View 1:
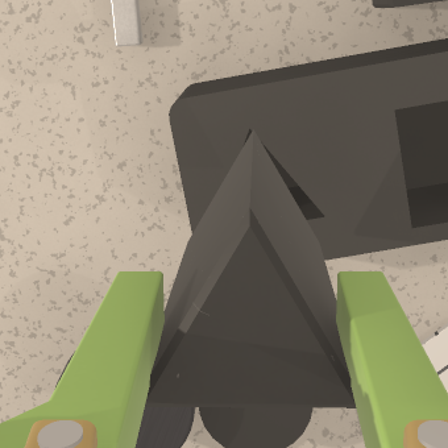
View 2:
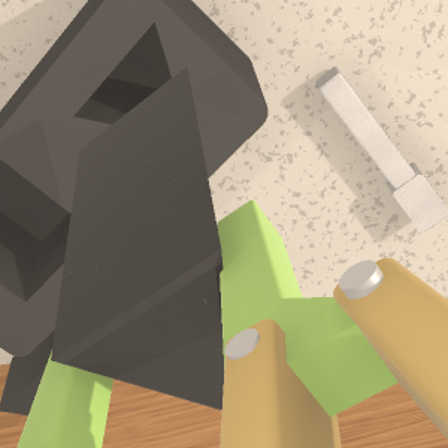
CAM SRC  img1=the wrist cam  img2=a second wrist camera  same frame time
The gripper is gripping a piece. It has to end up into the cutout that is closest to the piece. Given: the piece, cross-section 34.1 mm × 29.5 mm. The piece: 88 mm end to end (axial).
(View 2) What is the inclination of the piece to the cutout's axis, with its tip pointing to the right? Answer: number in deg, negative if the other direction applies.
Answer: -2

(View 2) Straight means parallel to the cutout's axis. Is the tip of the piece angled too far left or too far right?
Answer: Too far left

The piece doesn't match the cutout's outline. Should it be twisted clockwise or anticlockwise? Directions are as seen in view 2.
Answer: anticlockwise

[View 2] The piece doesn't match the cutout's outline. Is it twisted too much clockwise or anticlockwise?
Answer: clockwise

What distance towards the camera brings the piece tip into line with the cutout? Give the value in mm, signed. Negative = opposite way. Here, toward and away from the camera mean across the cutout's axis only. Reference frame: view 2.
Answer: 2

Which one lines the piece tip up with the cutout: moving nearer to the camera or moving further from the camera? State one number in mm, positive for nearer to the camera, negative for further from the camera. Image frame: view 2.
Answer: 2

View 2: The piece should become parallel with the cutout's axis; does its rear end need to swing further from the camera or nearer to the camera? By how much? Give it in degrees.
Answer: 1 degree nearer

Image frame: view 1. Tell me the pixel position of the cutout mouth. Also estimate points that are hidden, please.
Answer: (261,194)

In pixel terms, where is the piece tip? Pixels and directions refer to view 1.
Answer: (253,203)

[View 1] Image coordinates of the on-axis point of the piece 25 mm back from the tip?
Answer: (252,229)

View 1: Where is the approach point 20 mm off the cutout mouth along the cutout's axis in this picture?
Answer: (262,213)

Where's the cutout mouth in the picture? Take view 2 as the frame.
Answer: (139,95)

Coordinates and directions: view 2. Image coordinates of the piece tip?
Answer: (155,137)

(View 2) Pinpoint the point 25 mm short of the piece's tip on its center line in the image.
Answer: (158,180)

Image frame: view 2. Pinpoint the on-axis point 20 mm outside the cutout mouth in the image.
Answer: (138,119)

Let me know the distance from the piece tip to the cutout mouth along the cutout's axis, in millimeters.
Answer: 27

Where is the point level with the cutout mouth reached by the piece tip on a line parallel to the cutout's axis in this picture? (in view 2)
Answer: (156,102)

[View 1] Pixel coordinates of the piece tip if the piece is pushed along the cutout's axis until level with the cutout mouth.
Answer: (253,179)
